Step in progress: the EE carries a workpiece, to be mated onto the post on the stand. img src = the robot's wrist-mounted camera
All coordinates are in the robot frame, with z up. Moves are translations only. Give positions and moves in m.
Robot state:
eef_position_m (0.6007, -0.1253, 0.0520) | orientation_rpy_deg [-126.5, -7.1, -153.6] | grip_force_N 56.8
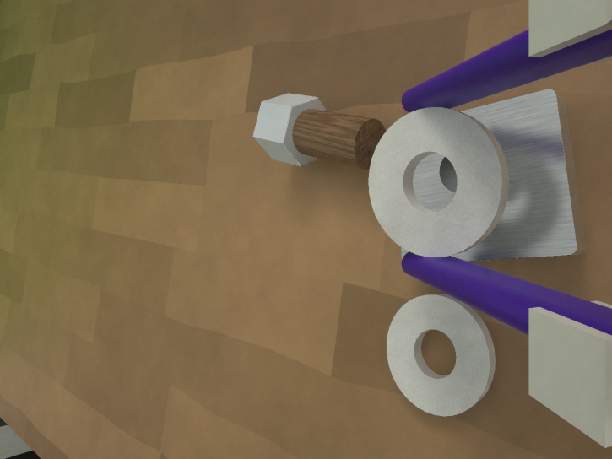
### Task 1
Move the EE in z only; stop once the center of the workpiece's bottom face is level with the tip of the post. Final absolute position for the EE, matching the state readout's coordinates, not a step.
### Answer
(0.6007, -0.1253, 0.0404)
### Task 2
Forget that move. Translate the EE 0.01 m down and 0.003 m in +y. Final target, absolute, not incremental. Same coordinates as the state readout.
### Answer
(0.6007, -0.1223, 0.0420)
